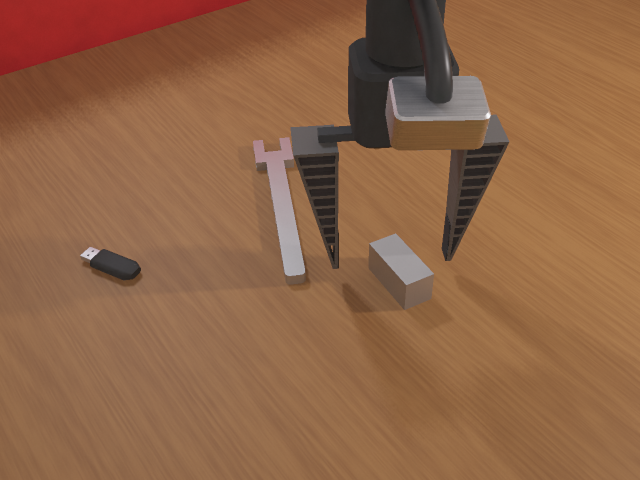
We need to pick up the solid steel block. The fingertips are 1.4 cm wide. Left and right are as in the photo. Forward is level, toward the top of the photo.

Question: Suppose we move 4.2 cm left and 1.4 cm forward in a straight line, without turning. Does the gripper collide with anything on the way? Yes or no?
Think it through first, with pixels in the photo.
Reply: Path of the gripper's tip: [390, 258] to [334, 247]
Height above the table: 1.6 cm to 1.6 cm
After 3.1 cm, a finger hits the solid steel block at [406, 244].
Answer: Yes
